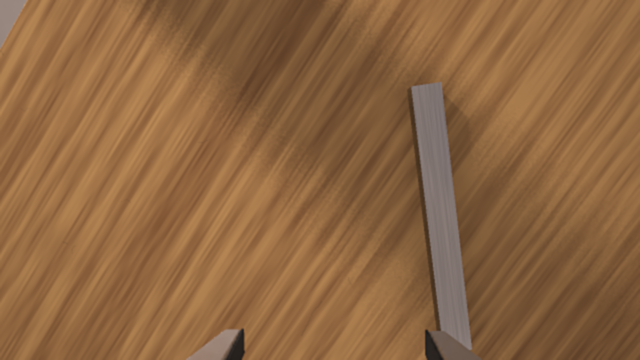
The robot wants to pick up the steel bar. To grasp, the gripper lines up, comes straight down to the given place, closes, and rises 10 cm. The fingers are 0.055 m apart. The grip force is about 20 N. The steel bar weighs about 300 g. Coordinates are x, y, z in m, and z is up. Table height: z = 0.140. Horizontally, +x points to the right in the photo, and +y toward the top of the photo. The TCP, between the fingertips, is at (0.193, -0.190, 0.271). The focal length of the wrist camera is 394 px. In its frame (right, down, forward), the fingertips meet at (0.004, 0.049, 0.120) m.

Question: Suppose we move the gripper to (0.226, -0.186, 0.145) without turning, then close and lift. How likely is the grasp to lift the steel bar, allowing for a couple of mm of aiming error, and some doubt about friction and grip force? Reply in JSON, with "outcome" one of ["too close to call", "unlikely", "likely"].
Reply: {"outcome": "unlikely"}
